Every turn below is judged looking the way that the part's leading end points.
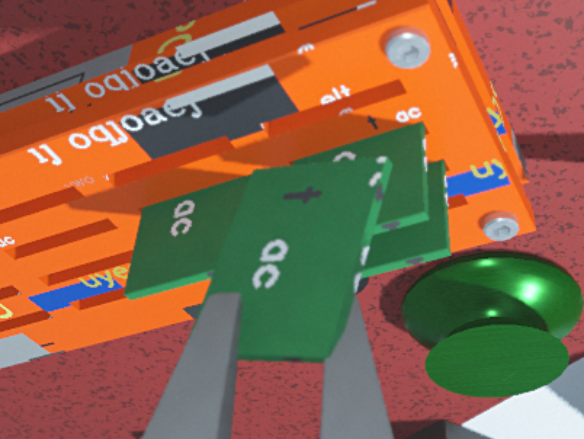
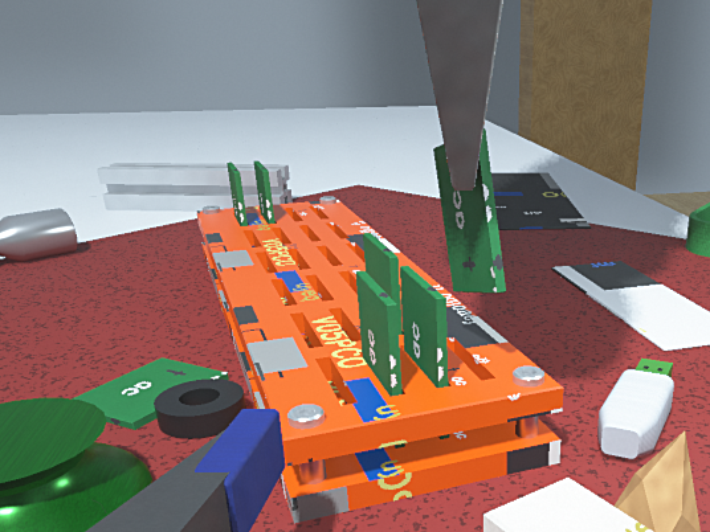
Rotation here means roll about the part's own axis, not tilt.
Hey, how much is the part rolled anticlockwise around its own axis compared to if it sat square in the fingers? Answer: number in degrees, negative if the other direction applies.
27
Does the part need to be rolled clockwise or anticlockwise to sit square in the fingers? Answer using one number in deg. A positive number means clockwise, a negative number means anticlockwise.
27
